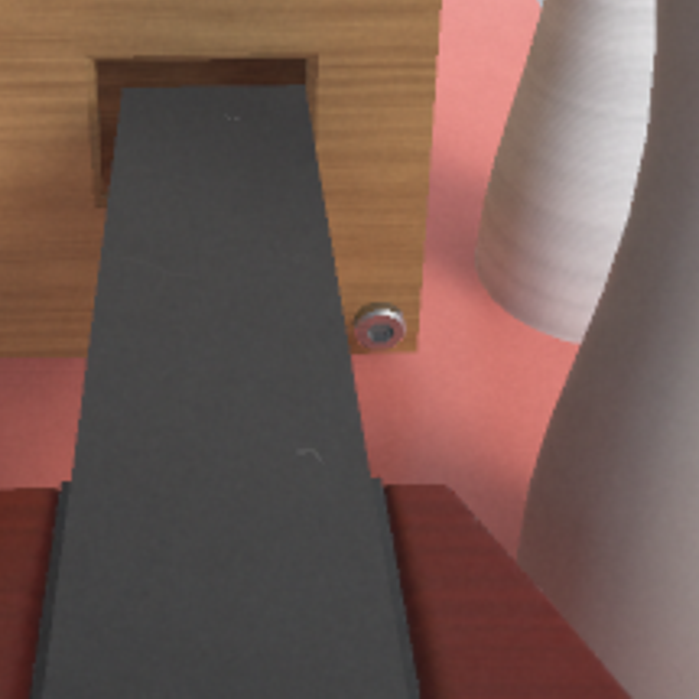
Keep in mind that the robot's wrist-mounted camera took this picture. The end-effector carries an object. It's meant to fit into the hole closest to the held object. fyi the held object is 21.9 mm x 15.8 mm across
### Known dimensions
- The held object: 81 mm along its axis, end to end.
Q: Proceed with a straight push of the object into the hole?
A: Yes. It's lined up and straight, so slide it straight in.
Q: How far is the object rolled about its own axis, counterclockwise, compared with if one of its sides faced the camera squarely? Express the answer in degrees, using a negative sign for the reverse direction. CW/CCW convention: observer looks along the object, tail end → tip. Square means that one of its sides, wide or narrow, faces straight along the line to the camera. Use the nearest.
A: -0.1
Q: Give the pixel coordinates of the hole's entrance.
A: (202, 133)
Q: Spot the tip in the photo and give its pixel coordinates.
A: (214, 140)
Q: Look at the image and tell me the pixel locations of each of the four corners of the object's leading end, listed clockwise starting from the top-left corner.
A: (122, 86), (304, 83), (302, 193), (128, 195)
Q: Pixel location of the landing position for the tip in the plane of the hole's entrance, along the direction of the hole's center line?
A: (214, 132)
